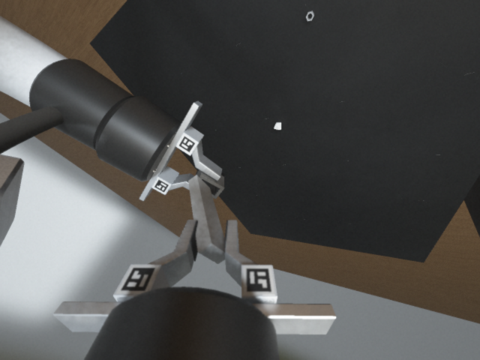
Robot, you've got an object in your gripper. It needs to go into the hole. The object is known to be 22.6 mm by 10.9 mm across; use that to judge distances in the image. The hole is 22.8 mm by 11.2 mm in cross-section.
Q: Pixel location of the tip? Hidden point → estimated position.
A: (199, 183)
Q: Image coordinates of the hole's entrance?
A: (208, 187)
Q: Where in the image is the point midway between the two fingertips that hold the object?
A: (213, 230)
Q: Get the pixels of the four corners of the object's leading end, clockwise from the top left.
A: (189, 180), (196, 175), (208, 187), (201, 192)
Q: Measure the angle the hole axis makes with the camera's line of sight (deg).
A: 34.3 degrees
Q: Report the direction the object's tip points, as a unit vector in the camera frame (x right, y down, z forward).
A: [-0.30, -0.53, 0.79]
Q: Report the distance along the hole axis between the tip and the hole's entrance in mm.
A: 2.7 mm
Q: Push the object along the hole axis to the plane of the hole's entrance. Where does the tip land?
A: (199, 182)
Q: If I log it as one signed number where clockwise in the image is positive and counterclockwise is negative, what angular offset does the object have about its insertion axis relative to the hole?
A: 22.0°
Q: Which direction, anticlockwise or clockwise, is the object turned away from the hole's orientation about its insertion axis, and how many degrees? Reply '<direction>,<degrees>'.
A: clockwise,22.0
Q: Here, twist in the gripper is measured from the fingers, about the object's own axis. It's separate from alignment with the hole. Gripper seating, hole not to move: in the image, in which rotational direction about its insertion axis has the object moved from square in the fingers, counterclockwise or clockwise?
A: Counterclockwise
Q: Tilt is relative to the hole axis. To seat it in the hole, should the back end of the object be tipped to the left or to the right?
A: left
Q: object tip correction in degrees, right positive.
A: 13.1
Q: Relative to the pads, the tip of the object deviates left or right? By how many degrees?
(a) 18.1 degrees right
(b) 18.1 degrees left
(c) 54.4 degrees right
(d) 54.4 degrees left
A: b
